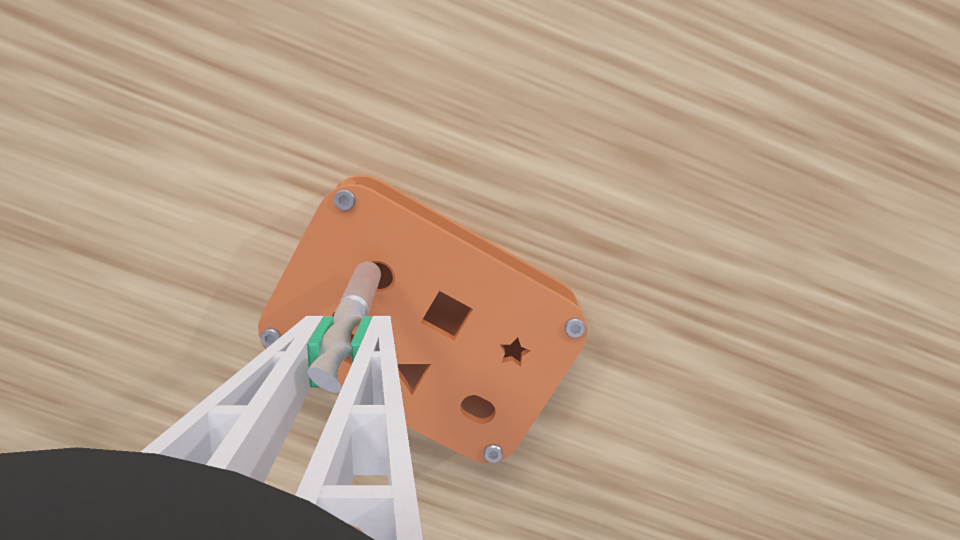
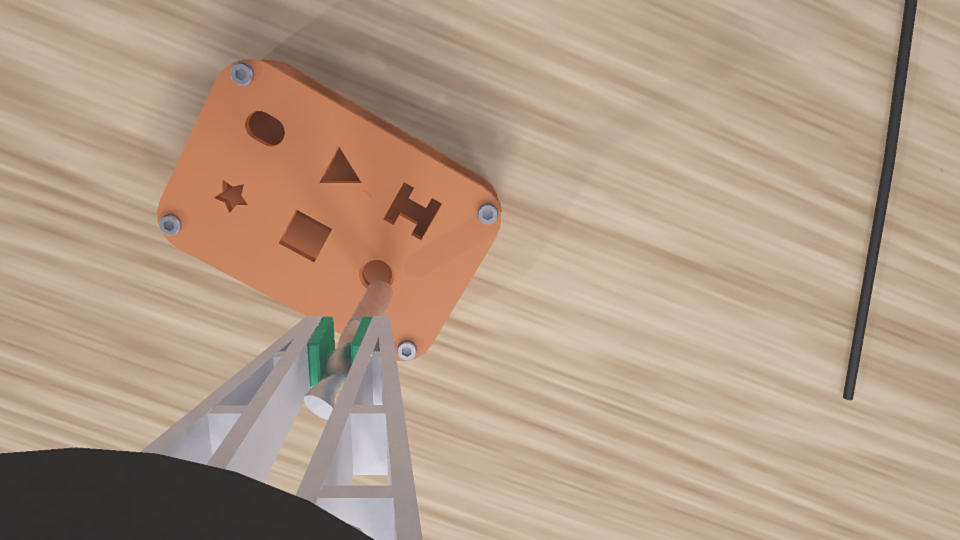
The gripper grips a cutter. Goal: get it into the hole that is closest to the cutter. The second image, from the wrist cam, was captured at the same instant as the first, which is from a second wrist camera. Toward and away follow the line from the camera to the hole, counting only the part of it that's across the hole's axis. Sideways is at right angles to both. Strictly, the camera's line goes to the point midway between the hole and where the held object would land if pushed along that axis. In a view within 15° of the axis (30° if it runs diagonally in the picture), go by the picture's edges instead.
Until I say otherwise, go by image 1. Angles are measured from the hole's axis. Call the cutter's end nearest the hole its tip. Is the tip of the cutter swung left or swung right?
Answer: It's swung left.
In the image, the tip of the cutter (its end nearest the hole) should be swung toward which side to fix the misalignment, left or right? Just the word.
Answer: right
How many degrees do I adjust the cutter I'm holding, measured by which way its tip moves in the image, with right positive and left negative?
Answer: 2°
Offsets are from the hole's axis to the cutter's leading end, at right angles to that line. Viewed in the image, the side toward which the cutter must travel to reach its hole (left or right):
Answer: Right
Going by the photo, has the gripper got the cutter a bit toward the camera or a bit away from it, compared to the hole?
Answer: A bit toward the camera, 2.0 mm.
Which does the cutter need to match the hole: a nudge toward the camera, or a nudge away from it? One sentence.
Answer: It needs a nudge away from the camera.
